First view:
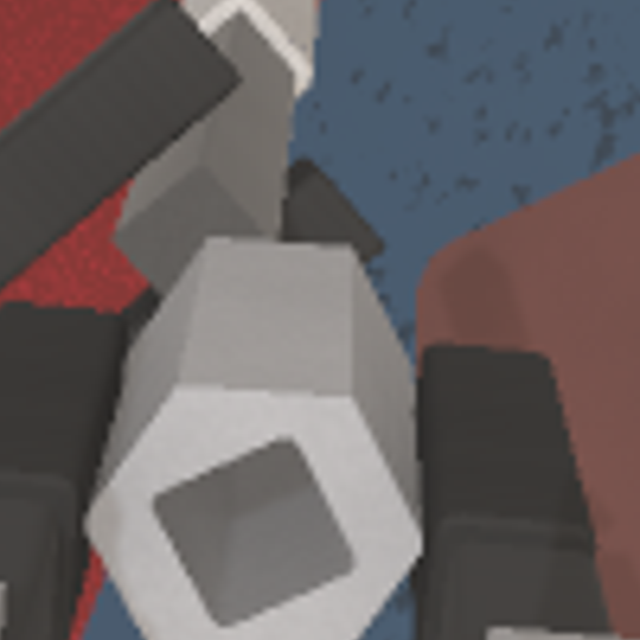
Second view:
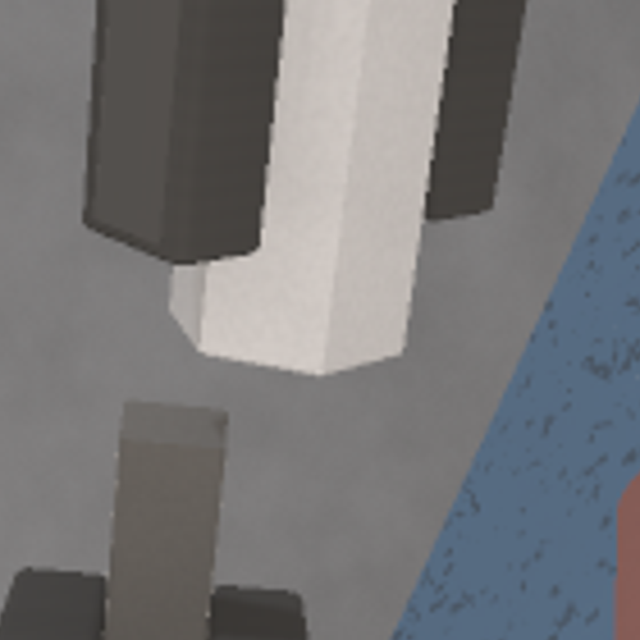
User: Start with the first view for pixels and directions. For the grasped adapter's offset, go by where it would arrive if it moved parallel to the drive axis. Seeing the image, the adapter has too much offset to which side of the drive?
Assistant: The right
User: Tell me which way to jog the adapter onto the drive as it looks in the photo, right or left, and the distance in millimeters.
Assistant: Left, 7.2 millimeters
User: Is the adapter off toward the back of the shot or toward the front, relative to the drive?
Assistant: Toward the back
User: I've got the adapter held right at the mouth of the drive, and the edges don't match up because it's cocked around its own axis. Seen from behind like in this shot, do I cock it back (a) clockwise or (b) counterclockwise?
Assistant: b
